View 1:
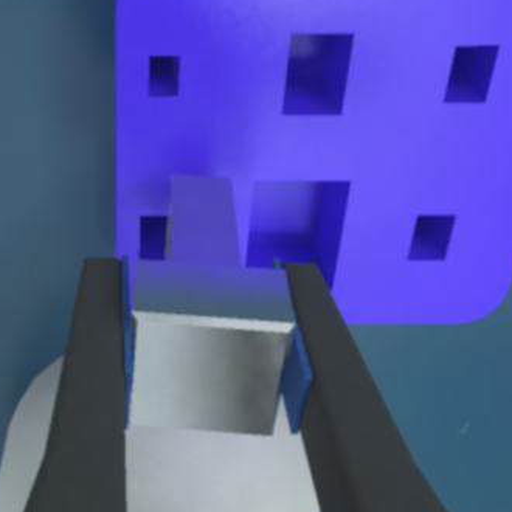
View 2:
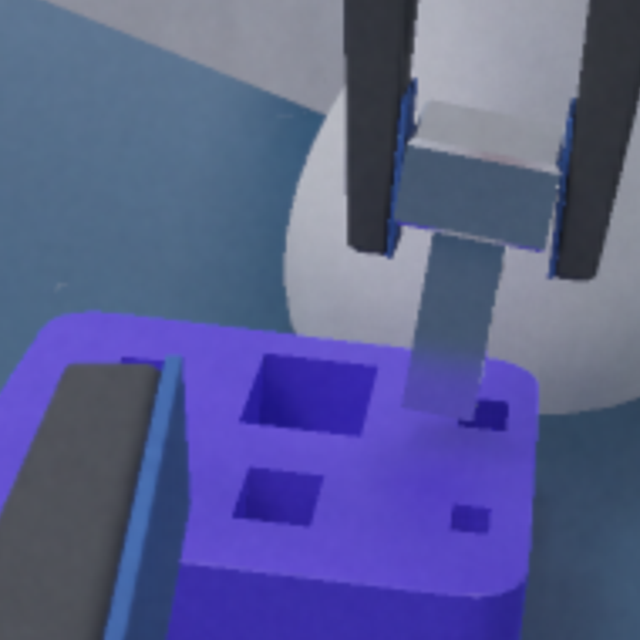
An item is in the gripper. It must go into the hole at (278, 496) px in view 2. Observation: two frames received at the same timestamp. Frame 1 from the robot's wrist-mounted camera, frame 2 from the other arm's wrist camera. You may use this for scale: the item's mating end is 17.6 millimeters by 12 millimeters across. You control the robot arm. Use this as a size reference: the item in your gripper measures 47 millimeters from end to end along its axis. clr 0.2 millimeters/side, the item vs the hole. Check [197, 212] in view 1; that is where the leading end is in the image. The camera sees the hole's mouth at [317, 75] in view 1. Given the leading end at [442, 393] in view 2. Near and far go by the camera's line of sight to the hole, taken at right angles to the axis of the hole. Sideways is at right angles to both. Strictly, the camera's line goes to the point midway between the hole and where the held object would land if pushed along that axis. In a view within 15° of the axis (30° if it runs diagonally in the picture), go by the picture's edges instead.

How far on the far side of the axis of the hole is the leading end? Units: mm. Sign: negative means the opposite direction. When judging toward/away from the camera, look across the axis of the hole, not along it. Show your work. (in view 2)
View 2: leading end at [442, 393], hole at [278, 496]
View 1: leading end at [197, 212], hole at [317, 75]
Let g be the gap along the axis, d the offset away from view 2's camera, and s the offset to the right in view 2
s ≈ 24.9 mm
In view 2 it looks 18.9 mm out along the axis: 0.89 g + 0.45 d - 0.02 s = 18.9
In view 1 it looks 13.8 mm out along the axis: 0.48 g + 0.78 d - 0.41 s = 13.8
Solving: g = 9.0 mm, d = 25.2 mm
Final answer: +25.2
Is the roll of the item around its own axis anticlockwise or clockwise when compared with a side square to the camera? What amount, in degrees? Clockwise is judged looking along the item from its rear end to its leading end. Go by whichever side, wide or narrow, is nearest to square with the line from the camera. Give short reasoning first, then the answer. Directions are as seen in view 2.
Across its leading end, its midline runs from [407, 386] to [477, 400]
Square to the camera, that would run from [407, 387] to [477, 400]
So it's rolled about 2° clockwise
Final answer: 2° clockwise
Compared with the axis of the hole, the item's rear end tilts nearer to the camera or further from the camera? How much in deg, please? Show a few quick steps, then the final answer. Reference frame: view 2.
If it were straight, the item would be seen about 66° from end-on
It's seen about 66° from end-on
Its rear end leans 66 - 66 = 0°
Final answer: 0°
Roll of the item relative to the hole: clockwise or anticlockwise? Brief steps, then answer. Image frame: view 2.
Across its leading end, its midline runs from [407, 386] to [477, 400]
Matched to the hole, that would run from [407, 387] to [477, 400]
So it's rolled about 2° clockwise
Final answer: Clockwise
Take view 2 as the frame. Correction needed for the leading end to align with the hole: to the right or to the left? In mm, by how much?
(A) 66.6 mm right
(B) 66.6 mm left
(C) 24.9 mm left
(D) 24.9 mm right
C
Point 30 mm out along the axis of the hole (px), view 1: [356, 150]
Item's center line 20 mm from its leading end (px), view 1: [200, 272]
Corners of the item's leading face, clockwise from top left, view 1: [171, 174], [231, 178], [222, 248], [165, 244]
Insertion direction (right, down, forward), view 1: [0.01, -0.50, 0.86]
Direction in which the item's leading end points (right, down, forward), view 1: [0.08, -0.51, 0.86]
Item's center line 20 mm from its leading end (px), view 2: [462, 284]
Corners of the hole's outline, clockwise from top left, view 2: [249, 466], [324, 475], [310, 527], [231, 517]
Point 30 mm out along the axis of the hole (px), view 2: [294, 320]
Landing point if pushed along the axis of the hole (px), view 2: [437, 441]
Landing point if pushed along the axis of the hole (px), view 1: [193, 189]
